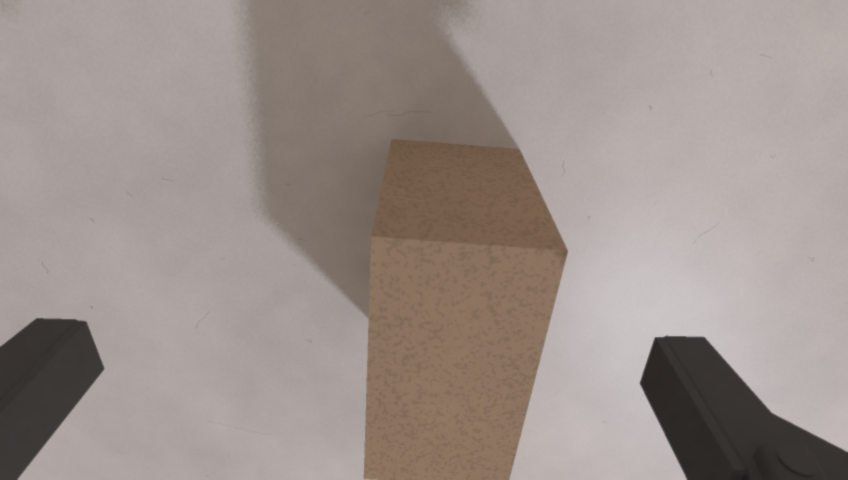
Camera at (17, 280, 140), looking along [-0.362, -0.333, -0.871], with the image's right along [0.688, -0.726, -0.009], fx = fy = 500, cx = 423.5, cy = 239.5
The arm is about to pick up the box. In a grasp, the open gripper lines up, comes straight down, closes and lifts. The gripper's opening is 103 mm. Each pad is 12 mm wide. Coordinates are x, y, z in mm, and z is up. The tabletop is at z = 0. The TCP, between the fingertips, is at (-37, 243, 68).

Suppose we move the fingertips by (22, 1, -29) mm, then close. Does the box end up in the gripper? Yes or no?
Yes
